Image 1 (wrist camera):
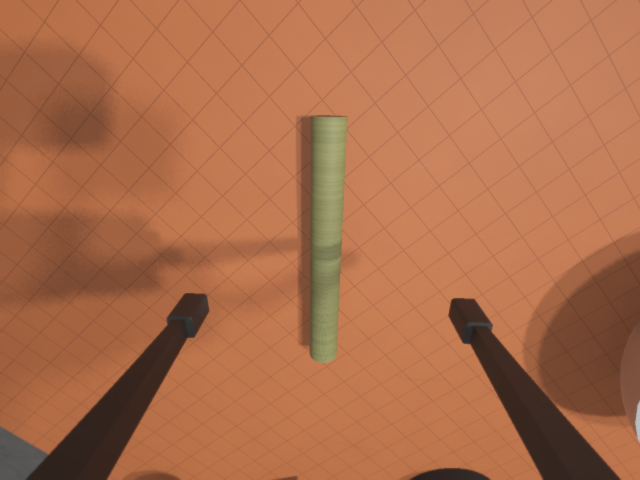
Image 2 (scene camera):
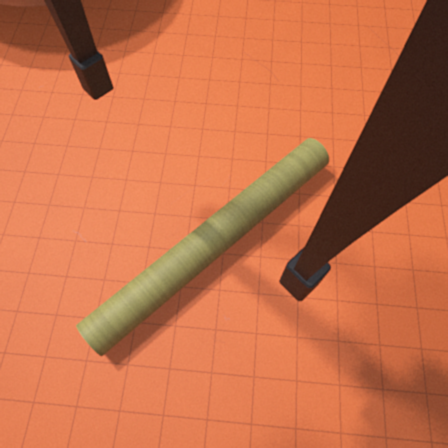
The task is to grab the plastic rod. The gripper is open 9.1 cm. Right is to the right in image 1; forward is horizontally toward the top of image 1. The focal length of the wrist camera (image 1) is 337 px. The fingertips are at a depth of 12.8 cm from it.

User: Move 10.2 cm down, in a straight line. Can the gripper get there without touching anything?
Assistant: No.

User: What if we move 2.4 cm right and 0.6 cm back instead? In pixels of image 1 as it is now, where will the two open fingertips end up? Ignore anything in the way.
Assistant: (272, 317) and (510, 322)

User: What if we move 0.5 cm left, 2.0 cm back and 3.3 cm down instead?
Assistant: (227, 298) and (411, 301)
